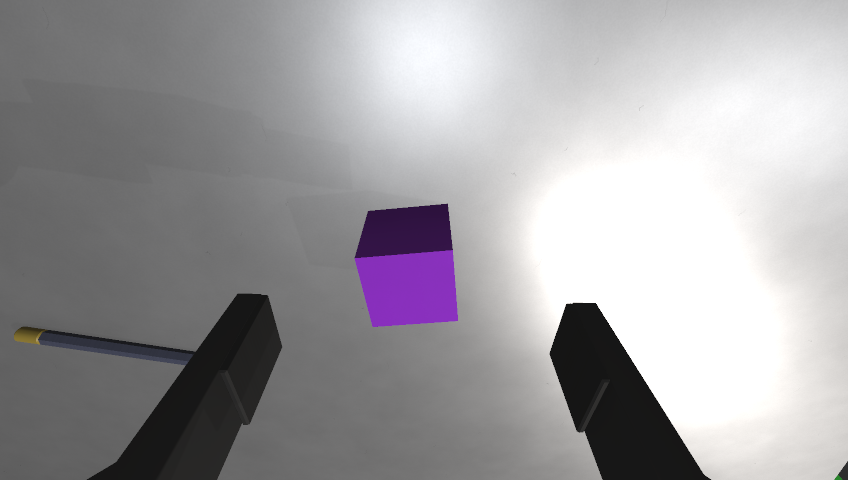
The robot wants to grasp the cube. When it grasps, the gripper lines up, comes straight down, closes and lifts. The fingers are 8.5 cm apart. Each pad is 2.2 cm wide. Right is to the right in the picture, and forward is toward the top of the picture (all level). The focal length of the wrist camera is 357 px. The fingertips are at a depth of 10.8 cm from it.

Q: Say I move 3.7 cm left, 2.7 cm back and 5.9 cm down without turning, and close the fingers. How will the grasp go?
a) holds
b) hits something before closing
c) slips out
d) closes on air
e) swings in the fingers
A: b

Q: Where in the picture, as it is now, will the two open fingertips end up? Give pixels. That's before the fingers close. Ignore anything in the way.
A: [255, 270] and [431, 275]

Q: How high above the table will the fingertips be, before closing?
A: 2.9 cm

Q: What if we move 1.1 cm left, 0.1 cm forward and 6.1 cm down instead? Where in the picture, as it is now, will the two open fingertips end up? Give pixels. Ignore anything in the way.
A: [299, 218] and [490, 224]

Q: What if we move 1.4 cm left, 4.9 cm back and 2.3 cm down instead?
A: [287, 363] and [484, 368]
